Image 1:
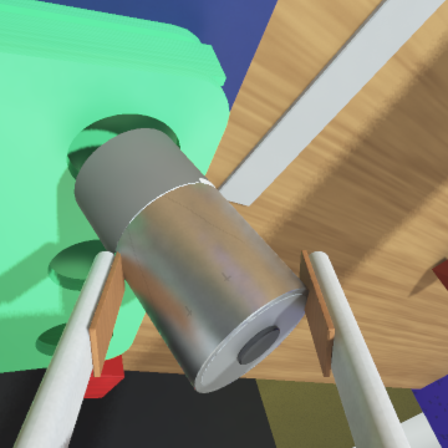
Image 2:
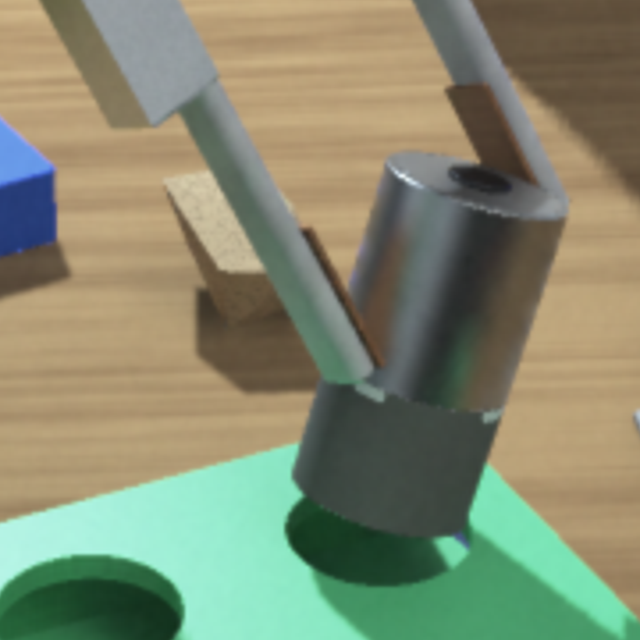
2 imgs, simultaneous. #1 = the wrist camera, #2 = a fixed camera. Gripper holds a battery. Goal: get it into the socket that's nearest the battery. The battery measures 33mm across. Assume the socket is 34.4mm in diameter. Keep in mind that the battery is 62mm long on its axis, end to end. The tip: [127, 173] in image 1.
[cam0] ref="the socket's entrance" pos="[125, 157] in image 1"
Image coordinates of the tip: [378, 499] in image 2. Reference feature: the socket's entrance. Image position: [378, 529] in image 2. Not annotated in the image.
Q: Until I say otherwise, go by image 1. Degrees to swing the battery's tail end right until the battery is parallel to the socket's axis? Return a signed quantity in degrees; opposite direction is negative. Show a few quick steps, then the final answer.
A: Tip at [127, 173]
50 mm back along its center line: [227, 304]
If it were straight, that would be at [154, 334]
The difference has a component of 77.8 px right
At about 4.39 px/mm, that's 77.8 / 4.39 = 17.7 mm
Its tail end leans asin(17.7 / 50) = 21° that way, so its tip points left
Answer: -21

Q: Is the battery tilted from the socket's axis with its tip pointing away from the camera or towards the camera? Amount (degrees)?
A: Towards, 1 degree
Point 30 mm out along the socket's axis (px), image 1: [139, 236]
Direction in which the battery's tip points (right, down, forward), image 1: [-0.57, -0.59, 0.57]
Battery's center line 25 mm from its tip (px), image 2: [418, 373]
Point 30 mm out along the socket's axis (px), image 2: [384, 392]
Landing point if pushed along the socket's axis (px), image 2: [376, 530]
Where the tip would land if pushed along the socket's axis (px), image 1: [124, 157]

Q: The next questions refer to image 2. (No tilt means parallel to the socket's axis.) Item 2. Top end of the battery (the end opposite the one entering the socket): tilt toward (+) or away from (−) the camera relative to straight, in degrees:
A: -15°

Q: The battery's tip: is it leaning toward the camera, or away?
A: toward
